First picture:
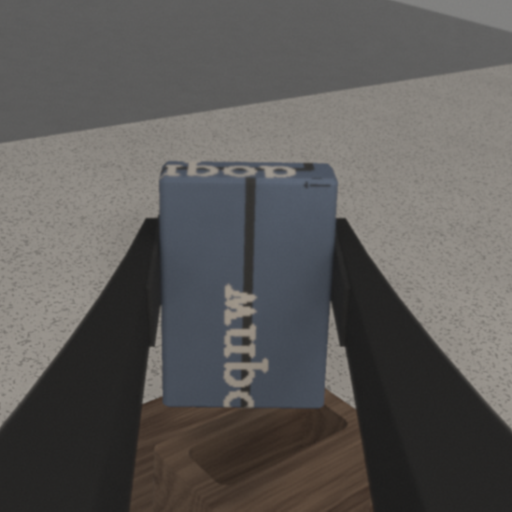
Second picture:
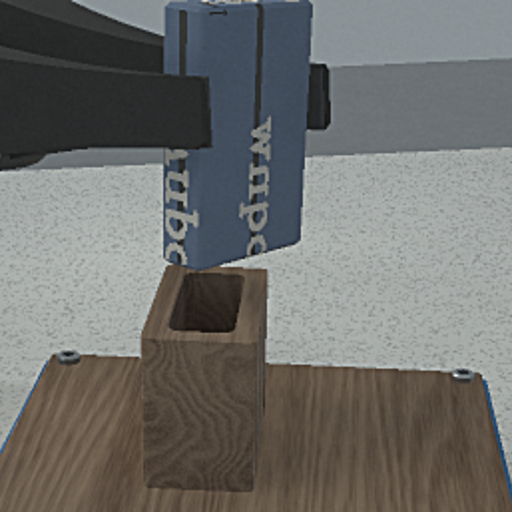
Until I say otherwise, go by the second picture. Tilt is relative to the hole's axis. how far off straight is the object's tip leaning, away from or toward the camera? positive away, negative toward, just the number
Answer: -2.1°

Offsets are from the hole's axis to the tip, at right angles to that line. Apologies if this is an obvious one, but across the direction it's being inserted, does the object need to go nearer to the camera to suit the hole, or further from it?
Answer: nearer

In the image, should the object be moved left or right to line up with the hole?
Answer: Left

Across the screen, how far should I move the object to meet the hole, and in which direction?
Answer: 5 mm to the left

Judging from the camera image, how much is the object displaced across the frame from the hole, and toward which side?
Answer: 5 mm toward the right
